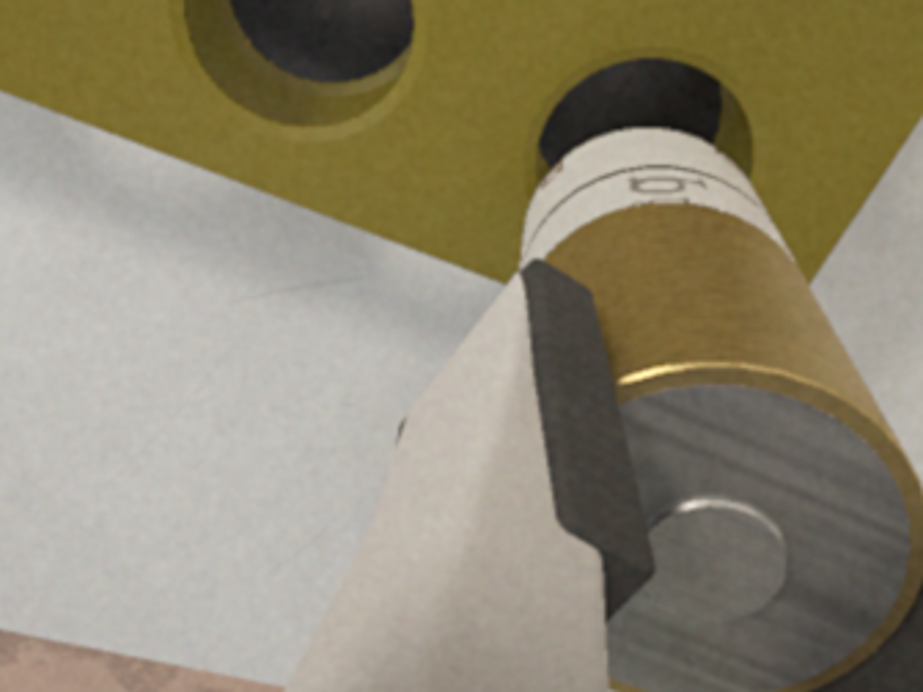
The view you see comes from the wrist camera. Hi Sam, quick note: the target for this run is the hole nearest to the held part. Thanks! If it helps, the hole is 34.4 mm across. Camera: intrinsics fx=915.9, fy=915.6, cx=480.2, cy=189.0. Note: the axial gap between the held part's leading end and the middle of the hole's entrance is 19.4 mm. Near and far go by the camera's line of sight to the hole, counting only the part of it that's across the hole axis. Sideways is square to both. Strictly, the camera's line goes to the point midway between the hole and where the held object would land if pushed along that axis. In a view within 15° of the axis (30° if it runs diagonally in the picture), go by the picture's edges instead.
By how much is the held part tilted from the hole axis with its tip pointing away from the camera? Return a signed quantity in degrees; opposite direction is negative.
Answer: 5.4
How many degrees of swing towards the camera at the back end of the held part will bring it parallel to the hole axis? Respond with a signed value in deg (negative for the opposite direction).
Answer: -5.4
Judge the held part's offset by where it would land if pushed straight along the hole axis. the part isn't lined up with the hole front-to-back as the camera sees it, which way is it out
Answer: back, away from the camera
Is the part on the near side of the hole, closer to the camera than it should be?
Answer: No
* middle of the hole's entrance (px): (644, 165)
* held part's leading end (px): (642, 241)
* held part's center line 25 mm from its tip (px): (660, 328)
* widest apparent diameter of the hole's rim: 222 px
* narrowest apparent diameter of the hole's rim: 198 px
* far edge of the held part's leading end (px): (674, 341)
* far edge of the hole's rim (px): (673, 255)
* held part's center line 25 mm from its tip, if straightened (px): (672, 343)
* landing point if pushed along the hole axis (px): (625, 185)
